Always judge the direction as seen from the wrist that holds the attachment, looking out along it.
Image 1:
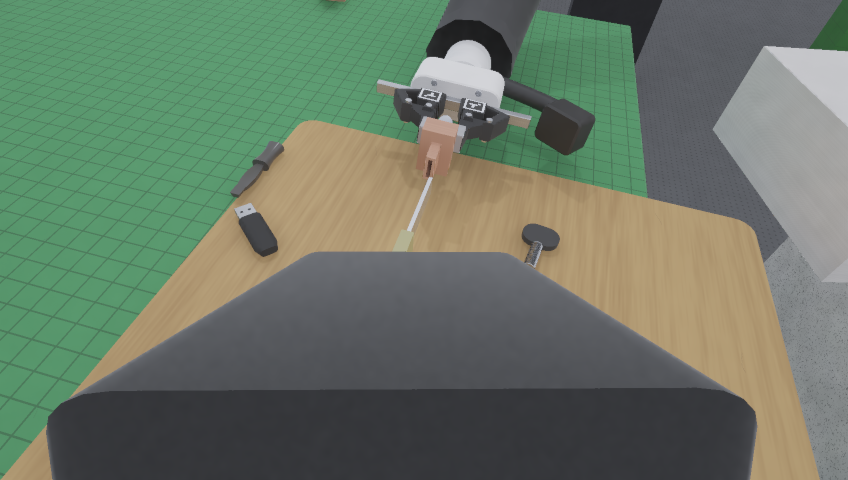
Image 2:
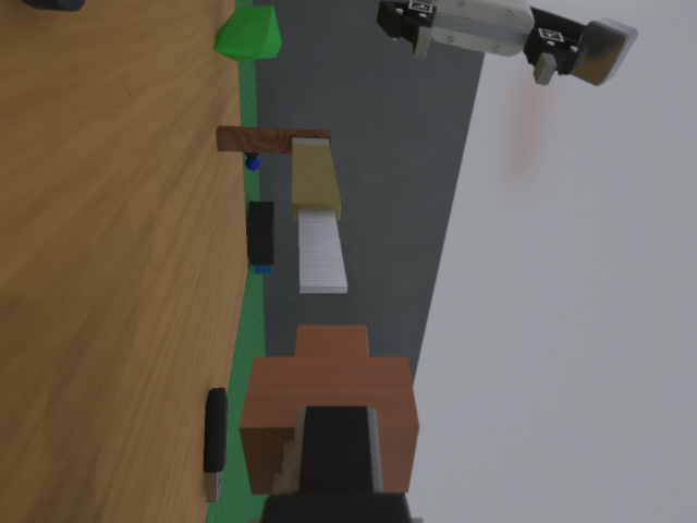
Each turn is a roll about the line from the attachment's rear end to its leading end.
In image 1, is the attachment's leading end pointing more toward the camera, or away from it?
Toward
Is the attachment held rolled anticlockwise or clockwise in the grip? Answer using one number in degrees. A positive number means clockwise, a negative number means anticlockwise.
0
